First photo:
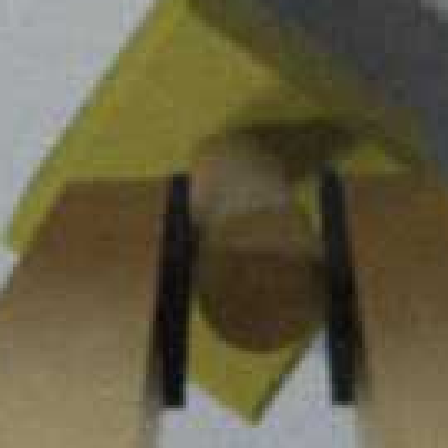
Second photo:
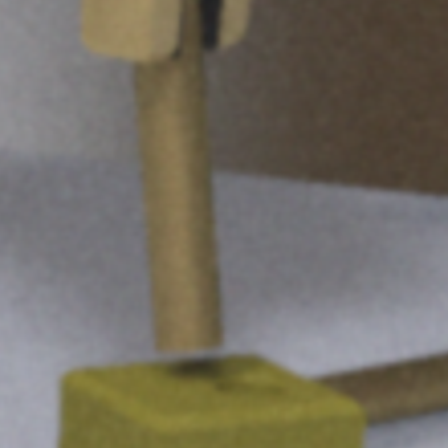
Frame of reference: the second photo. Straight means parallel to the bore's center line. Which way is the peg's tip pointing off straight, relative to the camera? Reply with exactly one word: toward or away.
toward

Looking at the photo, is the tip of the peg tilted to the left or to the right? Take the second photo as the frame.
To the right.

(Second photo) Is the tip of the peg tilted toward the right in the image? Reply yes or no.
yes

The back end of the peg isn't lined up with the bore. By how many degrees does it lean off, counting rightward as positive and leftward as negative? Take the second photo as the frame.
-6°

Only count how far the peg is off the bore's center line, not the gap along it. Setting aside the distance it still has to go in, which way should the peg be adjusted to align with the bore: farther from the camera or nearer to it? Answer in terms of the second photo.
Nearer

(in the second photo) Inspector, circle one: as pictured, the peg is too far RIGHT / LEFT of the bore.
Left
